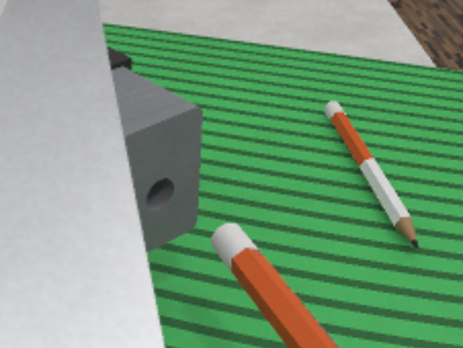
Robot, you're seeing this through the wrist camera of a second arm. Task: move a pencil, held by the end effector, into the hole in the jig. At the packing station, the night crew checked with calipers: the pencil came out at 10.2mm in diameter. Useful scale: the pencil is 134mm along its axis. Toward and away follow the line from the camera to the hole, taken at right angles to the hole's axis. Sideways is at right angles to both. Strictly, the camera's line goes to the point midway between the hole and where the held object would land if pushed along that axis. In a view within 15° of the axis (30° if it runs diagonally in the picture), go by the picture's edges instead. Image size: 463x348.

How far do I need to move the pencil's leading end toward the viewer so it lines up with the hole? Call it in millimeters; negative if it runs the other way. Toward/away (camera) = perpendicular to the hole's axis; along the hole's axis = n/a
1

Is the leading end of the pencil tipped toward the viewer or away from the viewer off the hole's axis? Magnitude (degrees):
Away, 13 degrees

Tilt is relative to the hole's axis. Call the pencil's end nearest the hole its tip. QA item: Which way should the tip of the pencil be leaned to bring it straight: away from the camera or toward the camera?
The tip should be leaned 13° toward the camera.

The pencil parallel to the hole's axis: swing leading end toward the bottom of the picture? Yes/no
Yes

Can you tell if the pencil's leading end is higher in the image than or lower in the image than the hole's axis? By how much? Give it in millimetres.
Higher, 1 mm

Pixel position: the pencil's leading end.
(224, 234)

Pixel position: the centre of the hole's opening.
(160, 194)

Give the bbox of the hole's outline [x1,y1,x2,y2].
[146, 178, 173, 210]

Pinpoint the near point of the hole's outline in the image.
(150, 188)

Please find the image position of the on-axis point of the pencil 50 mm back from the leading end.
(310, 343)

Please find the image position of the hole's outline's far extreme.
(169, 200)

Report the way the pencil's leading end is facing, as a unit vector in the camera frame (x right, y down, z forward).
[-0.31, -0.35, 0.88]

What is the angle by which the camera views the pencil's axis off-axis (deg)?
46 degrees

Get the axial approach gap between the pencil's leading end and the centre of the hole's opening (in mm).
29 mm

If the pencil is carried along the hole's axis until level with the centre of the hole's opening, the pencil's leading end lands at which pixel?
(162, 193)
